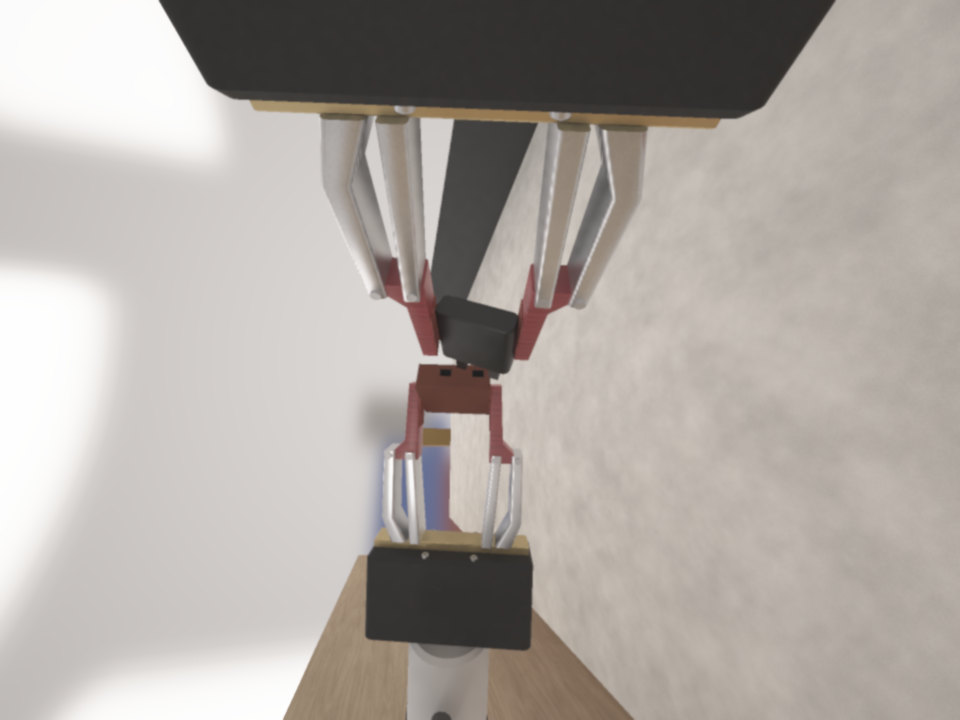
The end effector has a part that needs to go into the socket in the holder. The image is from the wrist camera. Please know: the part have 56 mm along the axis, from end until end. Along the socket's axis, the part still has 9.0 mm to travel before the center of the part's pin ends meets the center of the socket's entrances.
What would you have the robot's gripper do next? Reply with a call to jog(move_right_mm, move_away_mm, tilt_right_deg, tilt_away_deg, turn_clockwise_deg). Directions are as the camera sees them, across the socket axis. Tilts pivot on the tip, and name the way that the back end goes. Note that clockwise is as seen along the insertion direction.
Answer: jog(-10.8, 5.0, 0, -3, -18)
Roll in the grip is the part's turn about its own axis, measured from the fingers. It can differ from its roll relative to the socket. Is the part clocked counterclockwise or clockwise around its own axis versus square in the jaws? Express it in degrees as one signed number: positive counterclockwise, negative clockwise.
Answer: -19
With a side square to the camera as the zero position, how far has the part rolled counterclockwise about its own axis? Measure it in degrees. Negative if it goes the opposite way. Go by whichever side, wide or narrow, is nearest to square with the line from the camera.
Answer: -23
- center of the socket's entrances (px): x=461, y=373
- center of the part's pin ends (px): x=478, y=371
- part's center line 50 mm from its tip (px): x=476, y=320
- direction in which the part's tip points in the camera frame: [0.03, 0.56, 0.83]
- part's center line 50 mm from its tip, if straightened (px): x=476, y=324
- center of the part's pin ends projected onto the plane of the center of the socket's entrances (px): x=478, y=378
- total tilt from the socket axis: 3°
